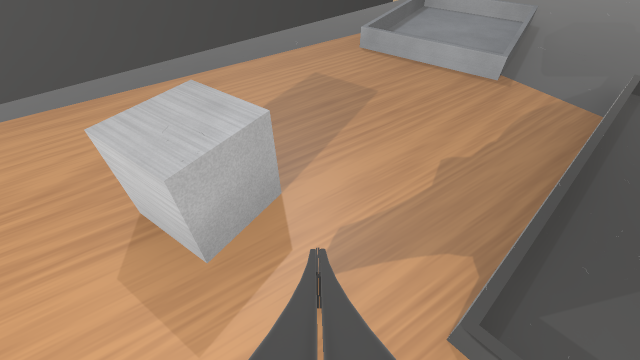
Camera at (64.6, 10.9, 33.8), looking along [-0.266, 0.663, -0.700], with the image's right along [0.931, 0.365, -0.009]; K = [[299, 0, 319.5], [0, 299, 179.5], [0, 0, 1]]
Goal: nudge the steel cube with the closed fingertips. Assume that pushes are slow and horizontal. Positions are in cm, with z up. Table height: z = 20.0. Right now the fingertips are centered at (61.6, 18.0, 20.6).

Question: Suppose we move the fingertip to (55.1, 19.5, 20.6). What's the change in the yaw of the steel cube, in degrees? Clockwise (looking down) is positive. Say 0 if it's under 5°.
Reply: 0

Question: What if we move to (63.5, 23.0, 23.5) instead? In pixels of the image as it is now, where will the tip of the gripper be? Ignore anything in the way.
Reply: (386, 164)

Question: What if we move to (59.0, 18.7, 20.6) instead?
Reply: (277, 234)

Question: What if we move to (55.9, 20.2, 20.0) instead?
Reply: (244, 206)
